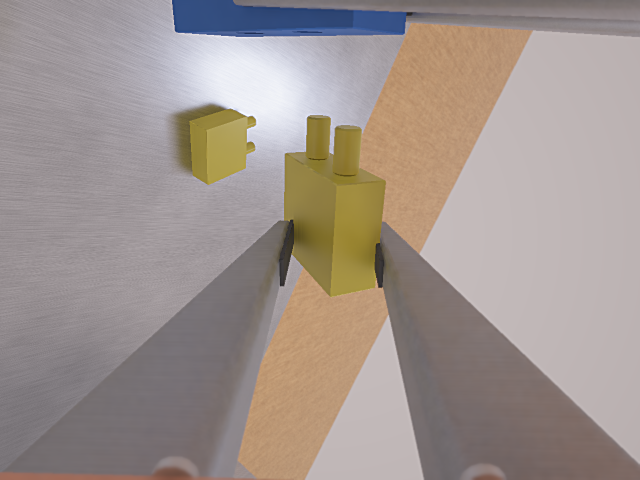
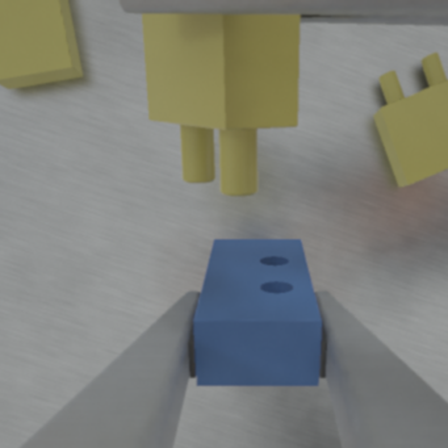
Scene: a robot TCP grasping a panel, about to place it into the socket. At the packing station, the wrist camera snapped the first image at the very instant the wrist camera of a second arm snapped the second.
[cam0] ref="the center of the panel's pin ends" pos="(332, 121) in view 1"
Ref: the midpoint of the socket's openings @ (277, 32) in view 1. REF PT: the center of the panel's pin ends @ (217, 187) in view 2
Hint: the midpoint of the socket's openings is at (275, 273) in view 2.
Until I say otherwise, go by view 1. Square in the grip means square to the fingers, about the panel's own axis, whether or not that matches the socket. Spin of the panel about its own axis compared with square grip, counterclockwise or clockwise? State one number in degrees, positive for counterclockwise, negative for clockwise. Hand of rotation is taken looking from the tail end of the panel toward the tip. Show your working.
Across its tip, its midline runs from (321, 121) to (343, 121)
Square in the fingers, that would run from (320, 120) to (345, 122)
So it's rolled about 27° clockwise
Answer: -27

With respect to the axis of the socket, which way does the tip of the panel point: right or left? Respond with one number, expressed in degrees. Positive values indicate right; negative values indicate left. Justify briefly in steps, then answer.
Tip at (332, 121)
50 mm back along its center line: (325, 255)
If it were straight, that would be at (329, 257)
The difference has a component of 3.4 px left
At about 2.64 px/mm, that's 3.4 / 2.64 = 1.3 mm
Its tail end leans asin(1.3 / 50) = 1° that way, so its tip points right
Answer: +1

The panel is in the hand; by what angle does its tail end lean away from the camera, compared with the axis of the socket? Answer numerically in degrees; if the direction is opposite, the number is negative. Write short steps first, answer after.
Tip at (332, 121)
50 mm back along its center line: (325, 255)
If it were straight, that would be at (329, 257)
The difference has a component of 1.3 px farther from the camera
At about 1.11 px/mm, that's 1.3 / 1.11 = 1.2 mm
Its tail end leans asin(1.2 / 50) = 1° that way, so its tip points closer to the camera
Answer: +1

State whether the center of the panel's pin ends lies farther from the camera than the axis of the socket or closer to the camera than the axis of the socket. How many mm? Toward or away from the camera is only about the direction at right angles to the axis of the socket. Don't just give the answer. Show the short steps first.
View 1: tip at (332, 121), socket at (277, 32)
View 2: tip at (217, 187), socket at (275, 273)
Let g be the gap along the axis, d the offset away from view 1's camera, and s the offset to the right in view 1
s ≈ 17.6 mm
In view 1 it looks 26.6 mm out along the axis: 1.0 g + 0.05 d = 26.6
In view 2 it looks -14.5 mm across the axis (right is positive): -0.82 d - 0.57 s = -14.5
Solving: g = 26.3 mm, d = 5.4 mm
Answer: Farther, 5.4 mm

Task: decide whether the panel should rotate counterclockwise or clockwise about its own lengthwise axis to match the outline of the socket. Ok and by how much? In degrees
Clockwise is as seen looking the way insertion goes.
Clockwise, 30°

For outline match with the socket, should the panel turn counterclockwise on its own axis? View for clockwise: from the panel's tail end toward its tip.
No
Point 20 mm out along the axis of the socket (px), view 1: (278, 102)
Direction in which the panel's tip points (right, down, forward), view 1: [0.04, -0.92, -0.39]
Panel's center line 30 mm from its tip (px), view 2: (214, 54)
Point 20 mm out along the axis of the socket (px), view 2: (276, 203)
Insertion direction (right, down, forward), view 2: [0.00, 0.92, 0.39]
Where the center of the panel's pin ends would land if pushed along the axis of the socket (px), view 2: (220, 287)
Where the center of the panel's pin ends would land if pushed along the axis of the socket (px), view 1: (335, 34)
